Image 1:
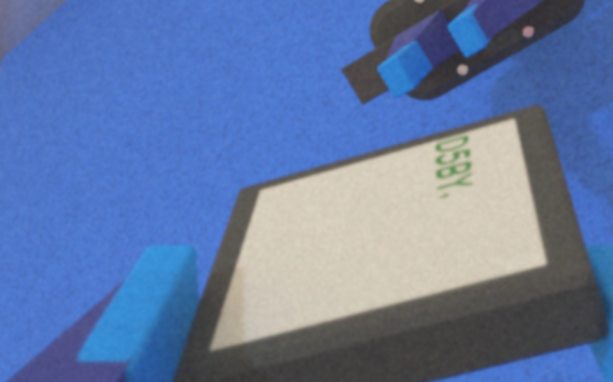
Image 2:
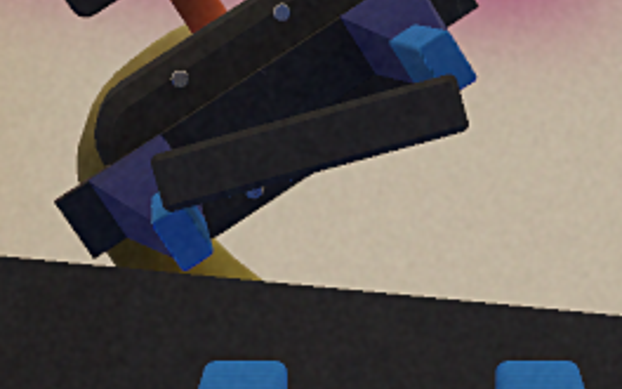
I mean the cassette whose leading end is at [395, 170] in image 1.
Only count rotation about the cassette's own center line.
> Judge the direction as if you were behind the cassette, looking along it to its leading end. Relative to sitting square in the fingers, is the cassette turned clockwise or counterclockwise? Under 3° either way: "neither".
counterclockwise
